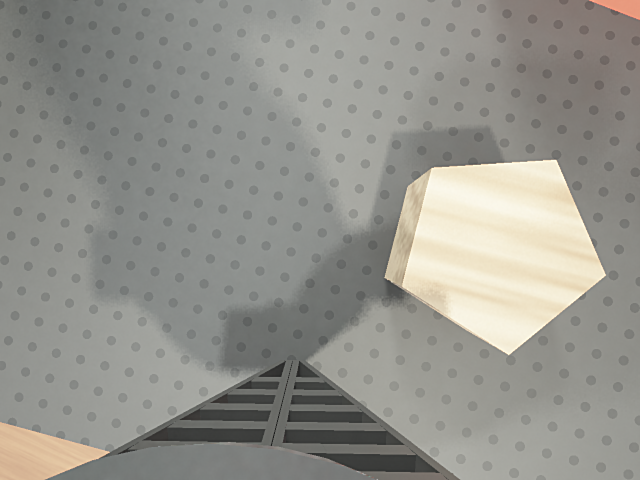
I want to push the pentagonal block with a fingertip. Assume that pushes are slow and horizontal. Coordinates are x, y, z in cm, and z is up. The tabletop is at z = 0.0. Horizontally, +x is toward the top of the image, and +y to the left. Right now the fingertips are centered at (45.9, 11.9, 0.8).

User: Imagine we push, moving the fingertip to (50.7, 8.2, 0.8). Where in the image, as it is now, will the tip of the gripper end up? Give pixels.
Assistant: (416, 214)

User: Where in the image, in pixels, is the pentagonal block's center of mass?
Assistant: (477, 248)

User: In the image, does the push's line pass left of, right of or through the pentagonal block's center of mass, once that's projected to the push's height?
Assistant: Left of it

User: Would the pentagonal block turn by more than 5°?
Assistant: Yes
